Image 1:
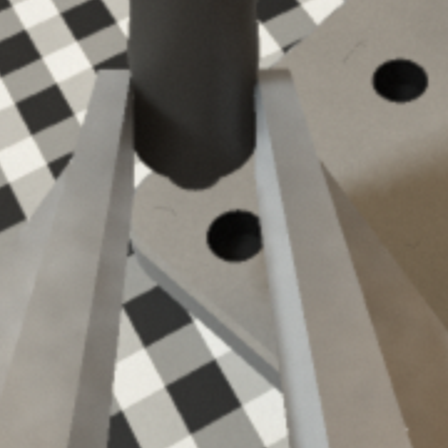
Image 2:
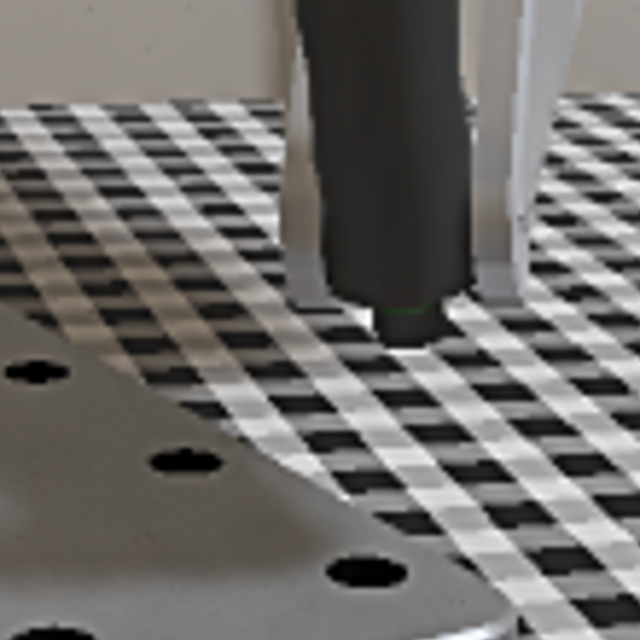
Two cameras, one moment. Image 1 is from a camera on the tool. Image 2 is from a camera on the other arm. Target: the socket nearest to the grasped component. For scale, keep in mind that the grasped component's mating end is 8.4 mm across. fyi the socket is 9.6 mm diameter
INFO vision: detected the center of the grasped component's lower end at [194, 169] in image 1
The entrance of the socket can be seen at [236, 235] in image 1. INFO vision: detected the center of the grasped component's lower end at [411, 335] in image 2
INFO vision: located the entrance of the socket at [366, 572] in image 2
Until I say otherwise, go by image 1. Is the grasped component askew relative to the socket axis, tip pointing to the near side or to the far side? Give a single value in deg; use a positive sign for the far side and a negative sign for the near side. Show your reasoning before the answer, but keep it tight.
If it were straight, the grasped component would be seen about 36° from end-on
It's seen about 43° from end-on
Its top leans 43 - 36 = 7° to the far side, so its tip points to the near side
Answer: -7
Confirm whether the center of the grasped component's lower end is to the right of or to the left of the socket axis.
left
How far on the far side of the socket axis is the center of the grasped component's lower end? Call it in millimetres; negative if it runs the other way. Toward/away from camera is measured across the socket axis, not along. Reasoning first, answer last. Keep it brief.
Image 1: tip at [194, 169], socket at [236, 235]
Image 2: tip at [411, 335], socket at [366, 572]
Let g be the gap along the axis, d the offset away from image 1's camera, and s the offset to the right in image 1
s ≈ -4.0 mm
In image 1 it looks 10.0 mm out along the axis: 0.54 g + 0.84 d + 0.01 s = 10.0
In image 2 it looks 26.9 mm out along the axis: 0.92 g - 0.39 d - 0.01 s = 26.9
Solving: g = 26.9 mm, d = -5.4 mm
Answer: -5.4
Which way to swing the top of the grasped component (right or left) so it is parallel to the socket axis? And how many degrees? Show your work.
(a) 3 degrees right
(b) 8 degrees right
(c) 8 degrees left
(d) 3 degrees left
Tip at [194, 169]
20 mm back along its center line: [193, 64]
If it were straight, that would be at [174, 80]
The difference has a component of 21.9 px right
At about 7.58 px/mm, that's 21.9 / 7.58 = 2.9 mm
Its top leans asin(2.9 / 20) = 8° that way, so its tip points left
Answer: c
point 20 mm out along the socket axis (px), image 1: [221, 160]
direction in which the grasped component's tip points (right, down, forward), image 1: [0.01, 0.82, 0.58]
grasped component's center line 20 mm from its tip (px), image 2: [394, 167]
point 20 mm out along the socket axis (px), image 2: [374, 407]
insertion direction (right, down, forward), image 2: [-0.05, 0.93, 0.37]
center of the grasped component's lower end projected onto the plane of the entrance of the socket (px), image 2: [400, 555]
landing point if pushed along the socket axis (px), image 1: [218, 271]
